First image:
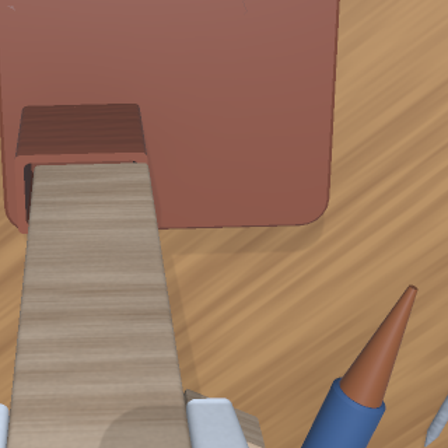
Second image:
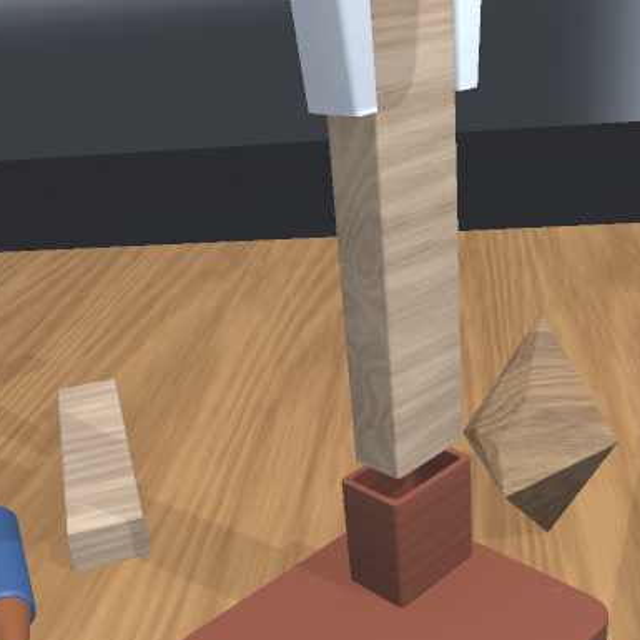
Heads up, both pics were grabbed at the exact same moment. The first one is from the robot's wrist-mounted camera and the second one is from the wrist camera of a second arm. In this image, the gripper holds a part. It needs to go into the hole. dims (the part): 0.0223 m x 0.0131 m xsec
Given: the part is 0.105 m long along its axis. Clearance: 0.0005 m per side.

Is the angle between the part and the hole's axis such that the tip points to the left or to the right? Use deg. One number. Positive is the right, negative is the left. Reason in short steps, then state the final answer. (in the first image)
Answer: Tip at [92, 194]
50 mm back along its center line: [95, 338]
If it were straight, that would be at [95, 338]
The difference has a component of 0.0 px to the right
At about 6.62 px/mm, that's 0.0 / 6.62 = 0.0 mm
Its back end leans asin(0.0 / 50) = 0° that way
Answer: 0

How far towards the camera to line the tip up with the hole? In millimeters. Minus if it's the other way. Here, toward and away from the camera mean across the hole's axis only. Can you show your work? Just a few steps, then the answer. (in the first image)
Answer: The first image: tip at [92, 194], hole at [81, 193]
The second image: tip at [409, 448], hole at [406, 468]
Let g be the gap along the axis, d the offset away from the first image's camera, and s the offset to the right in the first image
s ≈ 2.0 mm
In the first image it looks 0.2 mm out along the axis: 0.43 g + 0.9 d - 0.01 s = 0.2
In the second image it looks 4.3 mm out along the axis: 0.85 g + 0.36 d - 0.38 s = 4.3
Solving: g = 7.3 mm, d = -3.3 mm
Answer: -3.3

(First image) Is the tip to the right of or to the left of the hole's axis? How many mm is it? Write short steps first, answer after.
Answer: Tip at [92, 194], hole at [81, 193]
Gap along the axis ≈ 7.3 mm
Pushed straight in, it lands at [91, 179]
Its miss has a component of 9.9 px to the right
Scale that way ≈ 4.91 px/mm
Offset = 9.9 / 4.91 = 2.0 mm
Answer: right, 2.0 mm
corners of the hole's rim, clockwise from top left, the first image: [23, 163], [138, 160], [139, 223], [26, 226]
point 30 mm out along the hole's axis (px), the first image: [82, 267]
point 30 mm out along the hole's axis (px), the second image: [400, 350]
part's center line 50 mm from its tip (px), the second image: [398, 232]
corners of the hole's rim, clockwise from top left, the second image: [349, 479], [416, 439], [462, 457], [395, 501]
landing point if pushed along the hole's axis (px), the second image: [411, 476]

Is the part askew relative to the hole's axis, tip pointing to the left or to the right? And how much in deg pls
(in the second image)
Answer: 0°
